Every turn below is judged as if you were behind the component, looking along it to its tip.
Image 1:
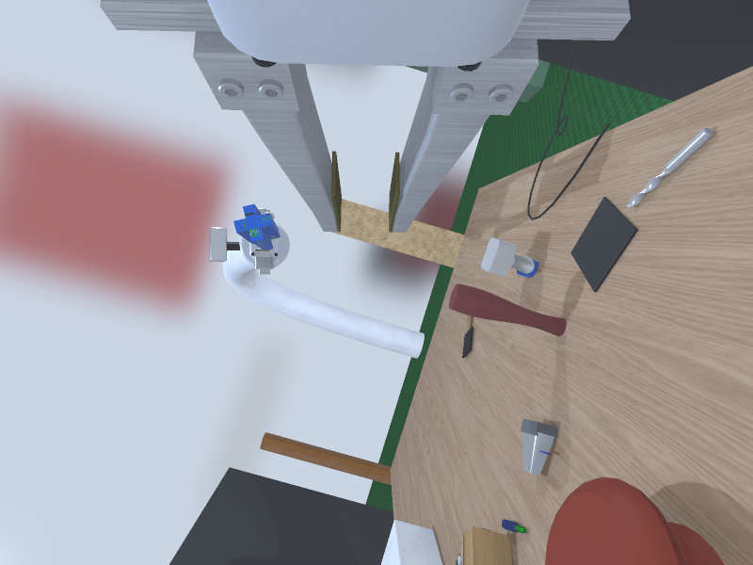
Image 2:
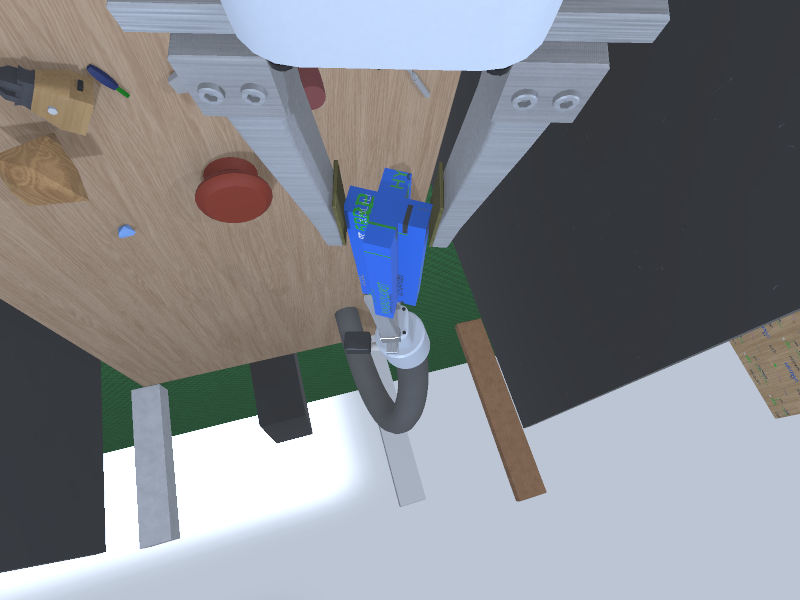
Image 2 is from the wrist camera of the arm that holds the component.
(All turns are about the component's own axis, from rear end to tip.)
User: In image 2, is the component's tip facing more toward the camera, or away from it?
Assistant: Away
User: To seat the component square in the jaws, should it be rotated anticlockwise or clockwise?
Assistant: Anticlockwise
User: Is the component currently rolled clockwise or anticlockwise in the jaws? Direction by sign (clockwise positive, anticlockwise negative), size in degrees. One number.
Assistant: 14
